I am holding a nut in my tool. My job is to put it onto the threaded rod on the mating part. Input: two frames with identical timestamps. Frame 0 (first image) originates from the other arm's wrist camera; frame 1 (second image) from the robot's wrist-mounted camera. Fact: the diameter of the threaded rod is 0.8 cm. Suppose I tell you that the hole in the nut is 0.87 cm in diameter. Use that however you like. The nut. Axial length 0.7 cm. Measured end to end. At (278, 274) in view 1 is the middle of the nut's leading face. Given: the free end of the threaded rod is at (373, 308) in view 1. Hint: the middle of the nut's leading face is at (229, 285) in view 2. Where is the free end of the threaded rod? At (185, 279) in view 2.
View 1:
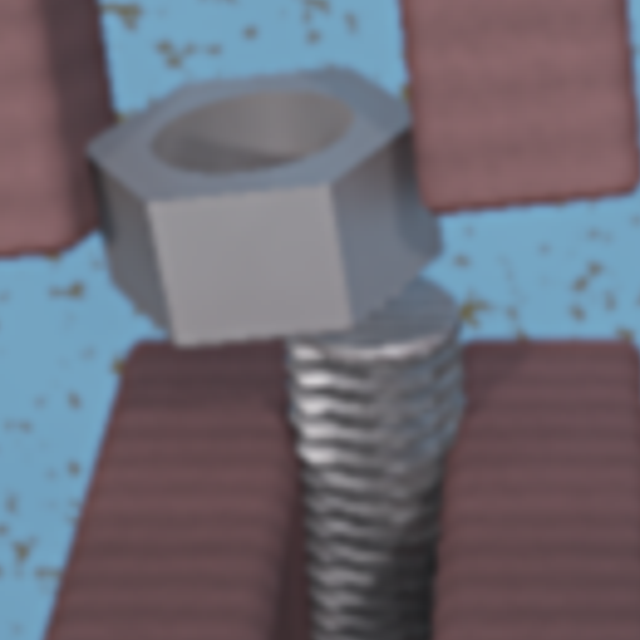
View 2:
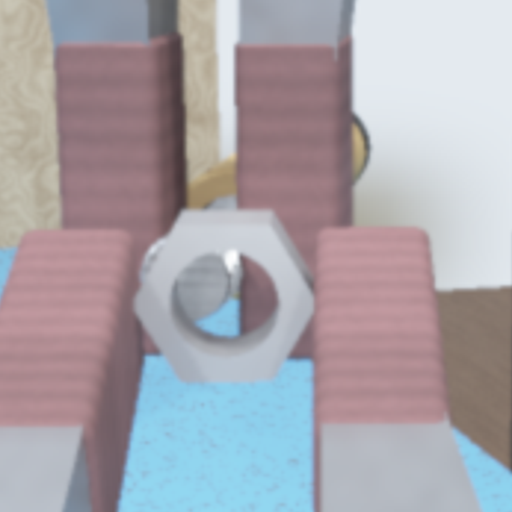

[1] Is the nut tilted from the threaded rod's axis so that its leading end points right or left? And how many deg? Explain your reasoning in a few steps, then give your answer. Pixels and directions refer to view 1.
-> Leading end at (278, 274)
10 mm back along its center line: (239, 60)
If it were straight, that would be at (264, 61)
The difference has a component of 25.1 px left
At about 24.11 px/mm, that's 25.1 / 24.11 = 1.0 mm
Its rear end leans asin(1.0 / 10) = 6° that way, so its leading end points right
=> Right, 6 degrees

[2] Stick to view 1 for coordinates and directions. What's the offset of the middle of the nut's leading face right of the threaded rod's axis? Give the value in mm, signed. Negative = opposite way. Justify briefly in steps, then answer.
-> Leading end at (278, 274), threaded rod at (373, 308)
Gap along the axis ≈ 1.6 mm
Pushed straight on, it lands at (280, 307)
Its miss has a component of 92.1 px left
Scale that way ≈ 22.8 px/mm
Offset = 92.1 / 22.8 = 4.0 mm
=> -4.0

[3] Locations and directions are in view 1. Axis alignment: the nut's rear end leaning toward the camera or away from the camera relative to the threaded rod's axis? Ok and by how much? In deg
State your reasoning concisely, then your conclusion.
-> Leading end at (278, 274)
10 mm back along its center line: (239, 60)
If it were straight, that would be at (264, 61)
The difference has a component of 3.8 px away from the camera
At about 9.62 px/mm, that's 3.8 / 9.62 = 0.4 mm
Its rear end leans asin(0.4 / 10) = 2° that way, so its leading end points toward the camera
=> Away, 2 degrees

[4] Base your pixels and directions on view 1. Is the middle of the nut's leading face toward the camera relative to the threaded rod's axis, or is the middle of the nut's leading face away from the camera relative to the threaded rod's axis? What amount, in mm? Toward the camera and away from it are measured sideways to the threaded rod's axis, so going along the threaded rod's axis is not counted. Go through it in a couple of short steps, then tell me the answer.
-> View 1: leading end at (278, 274), threaded rod at (373, 308)
View 2: leading end at (229, 285), threaded rod at (185, 279)
Let g be the gap along the axis, d the offset away from view 1's camera, and s the offset to the right in view 1
s ≈ -4.0 mm
In view 1 it looks 1.6 mm out along the axis: 0.88 g + 0.48 d + 0.01 s = 1.6
In view 2 it looks 2.9 mm across the axis (down is positive): 0.79 d - 0.62 s = 2.9
Solving: g = 1.6 mm, d = 0.5 mm
=> Away, 0.5 mm
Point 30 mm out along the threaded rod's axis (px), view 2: (97, 362)
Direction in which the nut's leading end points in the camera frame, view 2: [0.00, -0.26, 0.97]
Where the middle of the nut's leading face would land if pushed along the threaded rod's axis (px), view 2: (232, 282)

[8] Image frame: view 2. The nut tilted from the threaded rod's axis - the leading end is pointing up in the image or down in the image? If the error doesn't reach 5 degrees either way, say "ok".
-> ok

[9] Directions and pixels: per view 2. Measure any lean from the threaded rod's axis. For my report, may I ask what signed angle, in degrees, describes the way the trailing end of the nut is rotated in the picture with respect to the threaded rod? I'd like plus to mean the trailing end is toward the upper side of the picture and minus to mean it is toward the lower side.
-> -2°

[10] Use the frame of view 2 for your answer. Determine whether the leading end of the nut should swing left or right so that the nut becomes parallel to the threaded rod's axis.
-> Right

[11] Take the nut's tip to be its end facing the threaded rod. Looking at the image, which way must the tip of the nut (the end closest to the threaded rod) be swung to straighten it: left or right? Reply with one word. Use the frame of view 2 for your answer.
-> right

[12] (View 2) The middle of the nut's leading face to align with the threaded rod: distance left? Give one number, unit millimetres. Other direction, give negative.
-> 4.1

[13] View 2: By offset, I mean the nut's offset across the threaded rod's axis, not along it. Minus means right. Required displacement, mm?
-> 4.1 mm
